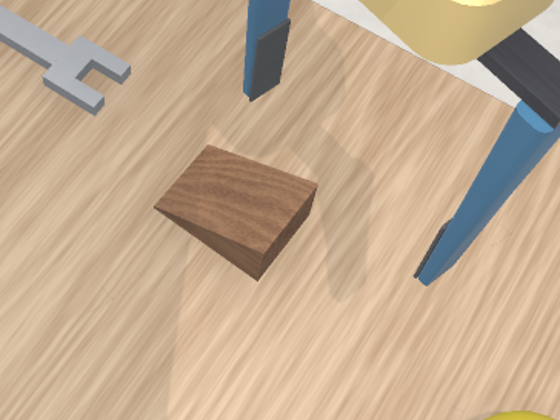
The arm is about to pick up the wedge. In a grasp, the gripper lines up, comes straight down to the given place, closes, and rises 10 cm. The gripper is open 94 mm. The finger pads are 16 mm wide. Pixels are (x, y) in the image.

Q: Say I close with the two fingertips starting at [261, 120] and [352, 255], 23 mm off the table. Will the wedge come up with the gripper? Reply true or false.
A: false
